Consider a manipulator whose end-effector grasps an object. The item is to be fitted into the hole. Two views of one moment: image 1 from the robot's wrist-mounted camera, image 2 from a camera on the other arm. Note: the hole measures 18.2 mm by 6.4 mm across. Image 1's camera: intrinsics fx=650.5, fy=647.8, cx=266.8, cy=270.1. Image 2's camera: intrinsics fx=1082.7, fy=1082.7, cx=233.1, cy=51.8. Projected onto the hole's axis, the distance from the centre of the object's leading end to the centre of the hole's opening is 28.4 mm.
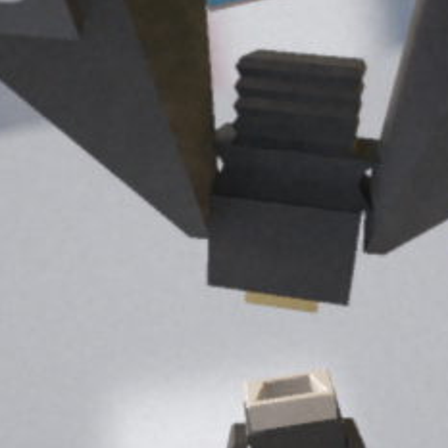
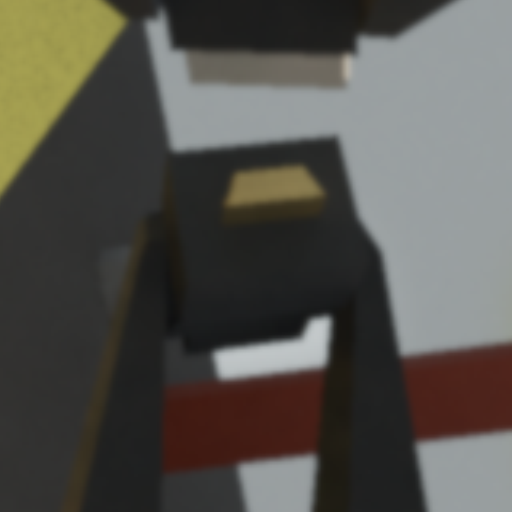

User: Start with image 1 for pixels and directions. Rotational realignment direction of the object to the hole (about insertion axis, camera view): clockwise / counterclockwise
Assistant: counterclockwise

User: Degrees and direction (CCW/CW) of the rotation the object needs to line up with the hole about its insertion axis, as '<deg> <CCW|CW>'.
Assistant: 16 CCW

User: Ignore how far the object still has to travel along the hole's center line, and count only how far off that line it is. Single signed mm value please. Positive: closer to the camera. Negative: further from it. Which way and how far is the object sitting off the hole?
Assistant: 2.0

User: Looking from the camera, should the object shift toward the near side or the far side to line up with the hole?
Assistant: Far side

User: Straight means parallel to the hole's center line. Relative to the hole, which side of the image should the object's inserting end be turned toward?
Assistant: Right

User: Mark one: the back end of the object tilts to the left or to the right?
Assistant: right

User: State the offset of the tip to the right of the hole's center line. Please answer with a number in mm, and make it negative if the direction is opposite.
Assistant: 1.2

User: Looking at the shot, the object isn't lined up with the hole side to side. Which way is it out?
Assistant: Right

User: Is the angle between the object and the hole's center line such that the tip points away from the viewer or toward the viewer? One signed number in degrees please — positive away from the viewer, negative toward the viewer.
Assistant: -8

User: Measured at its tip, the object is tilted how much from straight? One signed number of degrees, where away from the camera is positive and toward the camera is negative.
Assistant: -8°
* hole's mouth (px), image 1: (288, 386)
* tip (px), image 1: (282, 303)
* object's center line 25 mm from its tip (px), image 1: (291, 202)
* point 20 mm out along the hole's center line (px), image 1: (280, 326)
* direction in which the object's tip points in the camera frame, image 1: [-0.07, 0.91, 0.41]
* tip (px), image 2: (272, 184)
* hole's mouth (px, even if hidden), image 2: (271, 61)
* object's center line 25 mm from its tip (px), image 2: (254, 246)
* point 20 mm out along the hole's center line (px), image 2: (278, 144)
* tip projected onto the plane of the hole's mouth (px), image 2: (262, 71)
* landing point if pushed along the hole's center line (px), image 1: (293, 391)
